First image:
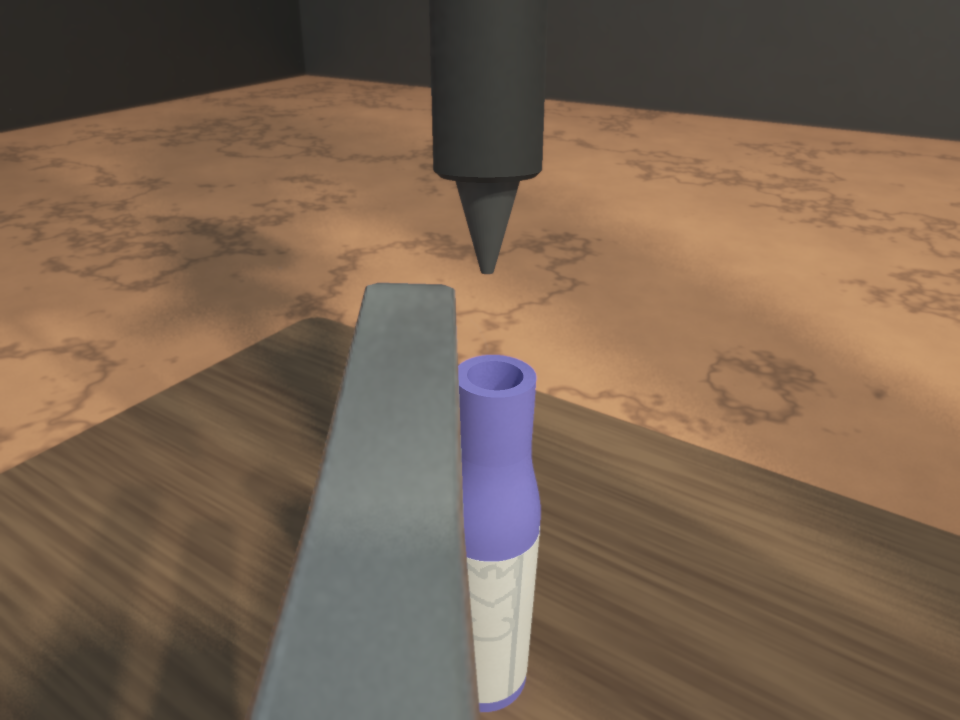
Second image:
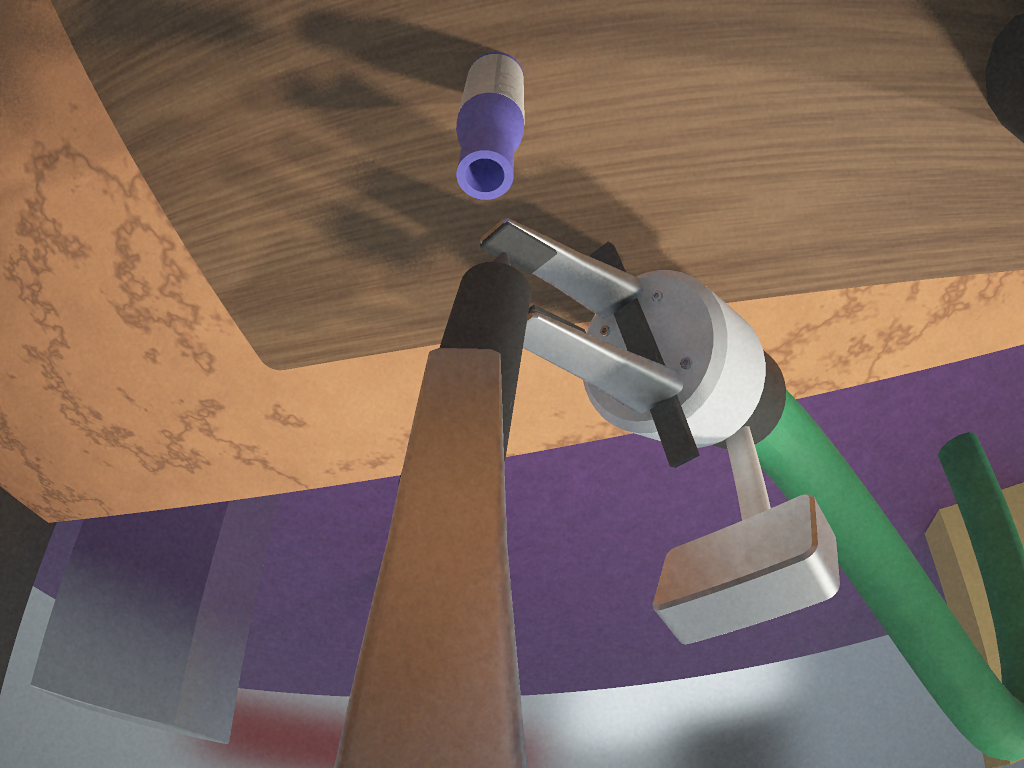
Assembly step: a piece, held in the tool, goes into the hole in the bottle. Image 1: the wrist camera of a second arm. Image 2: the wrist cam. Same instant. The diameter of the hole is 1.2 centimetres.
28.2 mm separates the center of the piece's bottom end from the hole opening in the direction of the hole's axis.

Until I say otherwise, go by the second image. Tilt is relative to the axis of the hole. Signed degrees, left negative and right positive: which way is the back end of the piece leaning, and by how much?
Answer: -6°
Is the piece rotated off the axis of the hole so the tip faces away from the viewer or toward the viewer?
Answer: Away
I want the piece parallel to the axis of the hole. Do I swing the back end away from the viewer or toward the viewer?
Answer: Away
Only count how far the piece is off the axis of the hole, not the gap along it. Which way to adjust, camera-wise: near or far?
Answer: Near.
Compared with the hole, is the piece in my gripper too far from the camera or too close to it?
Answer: It's too far from the camera.
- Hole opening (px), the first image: (495, 375)
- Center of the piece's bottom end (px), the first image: (487, 272)
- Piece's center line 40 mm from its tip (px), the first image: (488, 21)
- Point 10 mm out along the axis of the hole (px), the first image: (497, 333)
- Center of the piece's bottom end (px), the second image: (503, 255)
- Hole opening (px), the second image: (484, 175)
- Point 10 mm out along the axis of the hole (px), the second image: (483, 191)
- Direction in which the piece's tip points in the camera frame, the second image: [0.11, -0.69, 0.71]
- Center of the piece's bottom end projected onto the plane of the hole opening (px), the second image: (505, 203)
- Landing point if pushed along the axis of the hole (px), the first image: (482, 405)
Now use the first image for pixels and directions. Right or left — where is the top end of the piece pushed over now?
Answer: It is pushed over to the left.
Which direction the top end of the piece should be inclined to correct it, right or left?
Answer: It should be inclined to the right.
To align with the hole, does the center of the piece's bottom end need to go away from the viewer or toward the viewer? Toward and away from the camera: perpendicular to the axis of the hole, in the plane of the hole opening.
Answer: Away
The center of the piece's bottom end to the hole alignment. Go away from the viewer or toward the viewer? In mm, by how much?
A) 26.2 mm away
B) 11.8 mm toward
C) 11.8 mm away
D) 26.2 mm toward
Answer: C
